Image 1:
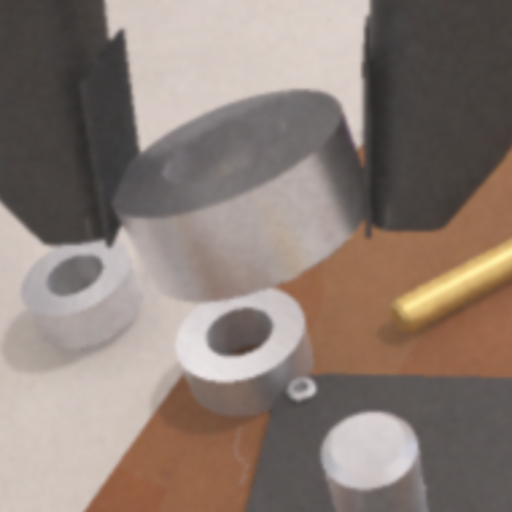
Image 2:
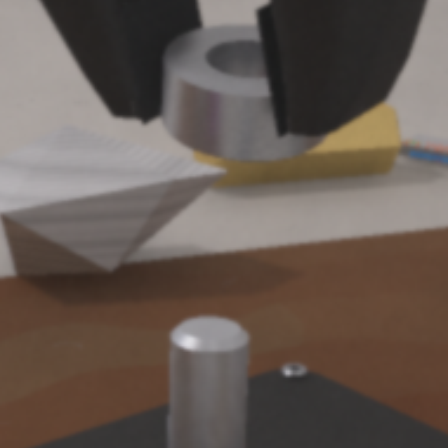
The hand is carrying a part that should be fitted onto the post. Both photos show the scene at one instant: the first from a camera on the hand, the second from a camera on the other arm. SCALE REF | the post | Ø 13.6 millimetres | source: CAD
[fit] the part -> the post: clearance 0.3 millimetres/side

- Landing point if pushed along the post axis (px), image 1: (316,440)
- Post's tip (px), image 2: (210,328)
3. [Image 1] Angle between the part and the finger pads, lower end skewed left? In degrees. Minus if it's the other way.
-16
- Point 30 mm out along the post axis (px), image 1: (333,282)
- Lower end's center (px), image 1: (259,230)
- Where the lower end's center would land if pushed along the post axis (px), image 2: (237,341)
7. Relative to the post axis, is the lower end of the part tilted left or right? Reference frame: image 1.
Right
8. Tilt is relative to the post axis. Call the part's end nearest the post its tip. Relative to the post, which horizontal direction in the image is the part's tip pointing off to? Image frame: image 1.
Right
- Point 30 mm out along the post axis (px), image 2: (214,160)
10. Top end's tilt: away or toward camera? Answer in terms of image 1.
away
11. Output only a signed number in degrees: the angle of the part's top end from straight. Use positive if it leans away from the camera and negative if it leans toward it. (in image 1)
10
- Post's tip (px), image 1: (367,442)
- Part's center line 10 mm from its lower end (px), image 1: (227,156)
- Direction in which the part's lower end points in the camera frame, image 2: [-0.02, 0.83, 0.55]
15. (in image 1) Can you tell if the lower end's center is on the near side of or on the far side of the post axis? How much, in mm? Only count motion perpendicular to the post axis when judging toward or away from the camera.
Far side, 3 mm
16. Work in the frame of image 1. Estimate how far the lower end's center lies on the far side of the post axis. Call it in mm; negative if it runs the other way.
3
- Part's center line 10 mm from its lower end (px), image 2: (249,64)
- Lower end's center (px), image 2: (245,122)
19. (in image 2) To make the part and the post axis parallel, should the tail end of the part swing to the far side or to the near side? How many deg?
Far side, 13 degrees
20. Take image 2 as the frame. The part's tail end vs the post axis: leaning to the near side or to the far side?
Near side
